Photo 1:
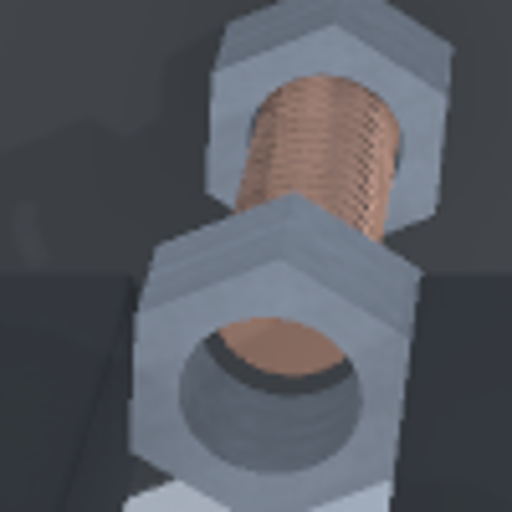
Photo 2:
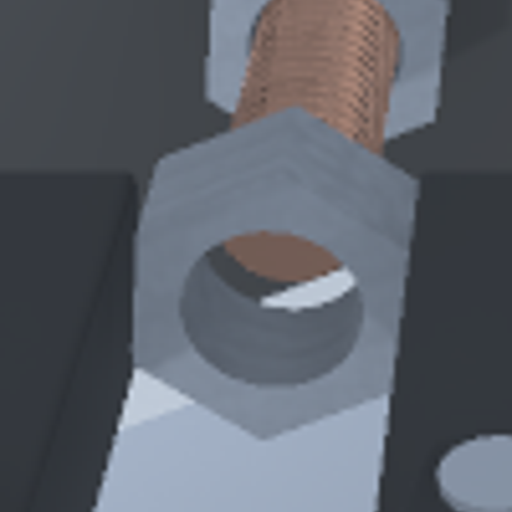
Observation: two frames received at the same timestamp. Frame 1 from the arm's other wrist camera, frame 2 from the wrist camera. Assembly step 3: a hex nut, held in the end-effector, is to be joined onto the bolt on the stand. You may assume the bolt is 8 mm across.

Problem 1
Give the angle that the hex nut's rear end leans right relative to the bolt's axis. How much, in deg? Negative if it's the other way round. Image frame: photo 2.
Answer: 0

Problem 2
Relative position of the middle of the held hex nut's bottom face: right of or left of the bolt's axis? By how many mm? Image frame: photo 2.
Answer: Right, 0.1 mm
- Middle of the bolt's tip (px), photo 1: (289, 311)
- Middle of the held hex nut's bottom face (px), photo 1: (286, 321)
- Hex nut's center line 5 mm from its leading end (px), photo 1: (274, 376)
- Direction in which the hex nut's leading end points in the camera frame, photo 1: [0.00, -0.41, 0.91]
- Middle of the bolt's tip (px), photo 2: (289, 218)
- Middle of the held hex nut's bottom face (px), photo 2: (287, 234)
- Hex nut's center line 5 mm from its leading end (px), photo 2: (275, 289)
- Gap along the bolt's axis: 1.2 mm
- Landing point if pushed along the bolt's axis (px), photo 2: (290, 221)
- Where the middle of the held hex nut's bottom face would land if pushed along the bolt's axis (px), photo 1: (289, 308)
